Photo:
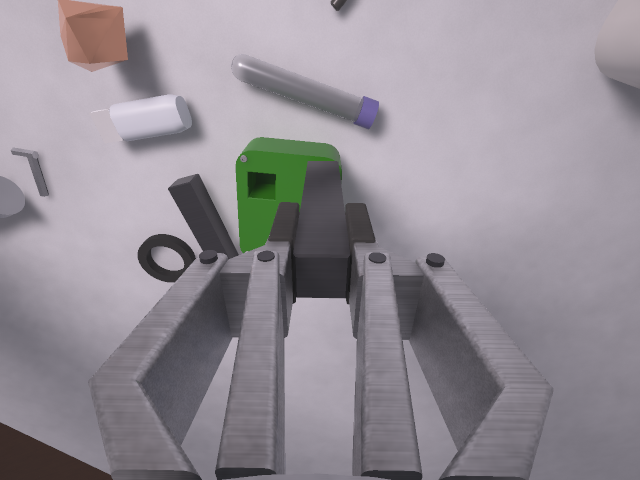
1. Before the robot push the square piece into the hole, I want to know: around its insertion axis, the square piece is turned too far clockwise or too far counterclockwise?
Too far counterclockwise
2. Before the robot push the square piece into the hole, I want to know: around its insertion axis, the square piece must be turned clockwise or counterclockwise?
Clockwise
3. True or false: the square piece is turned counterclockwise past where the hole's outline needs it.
True
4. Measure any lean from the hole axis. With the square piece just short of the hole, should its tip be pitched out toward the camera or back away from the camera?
Out toward the camera
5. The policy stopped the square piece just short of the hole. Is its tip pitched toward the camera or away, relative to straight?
Its tip is pitched away from the camera.
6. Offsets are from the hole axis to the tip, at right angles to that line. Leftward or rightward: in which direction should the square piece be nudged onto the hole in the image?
Leftward
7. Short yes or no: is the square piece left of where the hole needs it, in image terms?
No
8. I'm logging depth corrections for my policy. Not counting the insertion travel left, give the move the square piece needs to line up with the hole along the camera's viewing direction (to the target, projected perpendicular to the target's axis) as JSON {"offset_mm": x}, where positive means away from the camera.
{"offset_mm": 22.3}
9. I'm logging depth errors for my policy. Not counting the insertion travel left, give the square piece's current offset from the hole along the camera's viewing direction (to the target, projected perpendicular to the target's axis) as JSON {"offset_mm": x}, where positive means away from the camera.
{"offset_mm": -22.3}
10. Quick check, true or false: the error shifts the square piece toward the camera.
True
